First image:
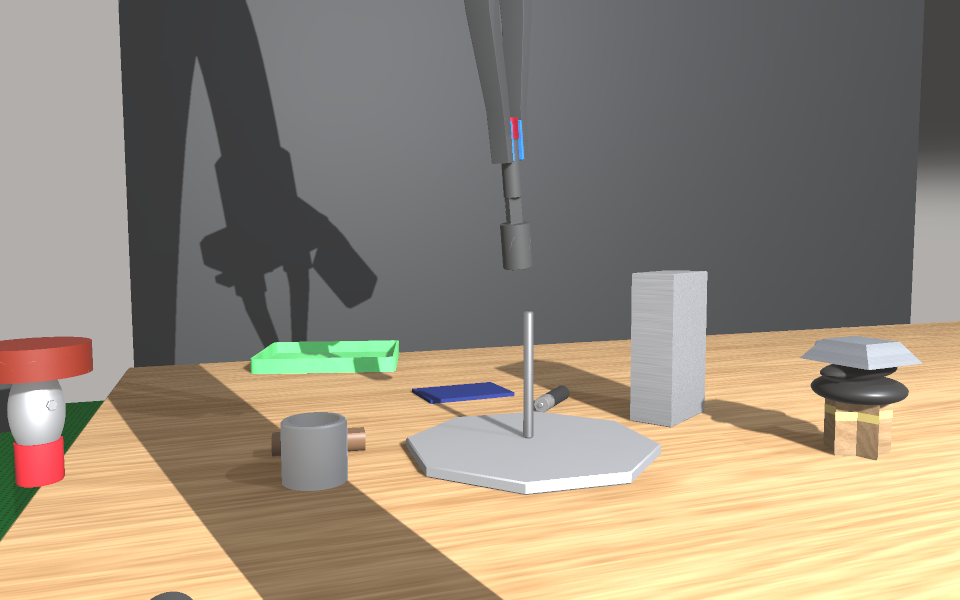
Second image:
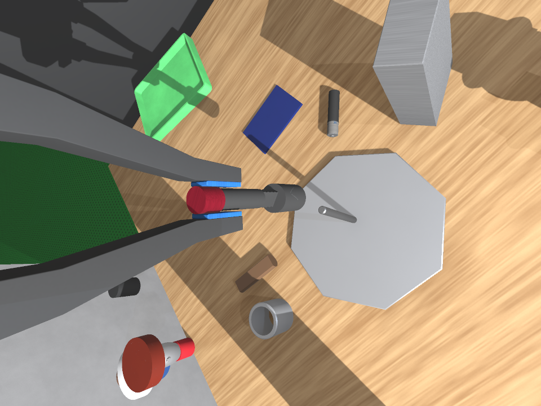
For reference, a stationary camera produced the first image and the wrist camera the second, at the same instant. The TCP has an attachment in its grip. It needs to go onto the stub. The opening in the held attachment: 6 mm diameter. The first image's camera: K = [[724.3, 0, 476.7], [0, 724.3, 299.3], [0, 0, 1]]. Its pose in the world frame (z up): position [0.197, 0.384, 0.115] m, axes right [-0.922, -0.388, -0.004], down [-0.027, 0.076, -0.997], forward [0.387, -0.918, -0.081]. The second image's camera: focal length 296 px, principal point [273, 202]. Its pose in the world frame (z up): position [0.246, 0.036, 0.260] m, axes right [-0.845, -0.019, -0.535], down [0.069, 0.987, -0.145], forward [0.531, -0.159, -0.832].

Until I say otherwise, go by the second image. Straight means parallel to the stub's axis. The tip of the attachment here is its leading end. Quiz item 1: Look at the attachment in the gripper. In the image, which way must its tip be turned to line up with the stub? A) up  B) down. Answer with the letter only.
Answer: B

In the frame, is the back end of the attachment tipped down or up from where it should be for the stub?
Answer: down

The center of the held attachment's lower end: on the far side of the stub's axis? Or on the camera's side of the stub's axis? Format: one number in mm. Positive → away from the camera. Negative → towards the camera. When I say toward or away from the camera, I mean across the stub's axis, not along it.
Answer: 9.3
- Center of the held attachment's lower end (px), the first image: [517, 267]
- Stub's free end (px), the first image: [528, 311]
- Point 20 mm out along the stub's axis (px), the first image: [528, 274]
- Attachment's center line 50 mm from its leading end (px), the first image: [511, 176]
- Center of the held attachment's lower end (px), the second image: [294, 197]
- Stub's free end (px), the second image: [321, 209]
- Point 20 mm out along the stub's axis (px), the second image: [308, 205]
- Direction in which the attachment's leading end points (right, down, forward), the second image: [0.54, -0.03, 0.84]
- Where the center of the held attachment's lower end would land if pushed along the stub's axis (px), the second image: [310, 203]
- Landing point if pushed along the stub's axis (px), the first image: [517, 310]
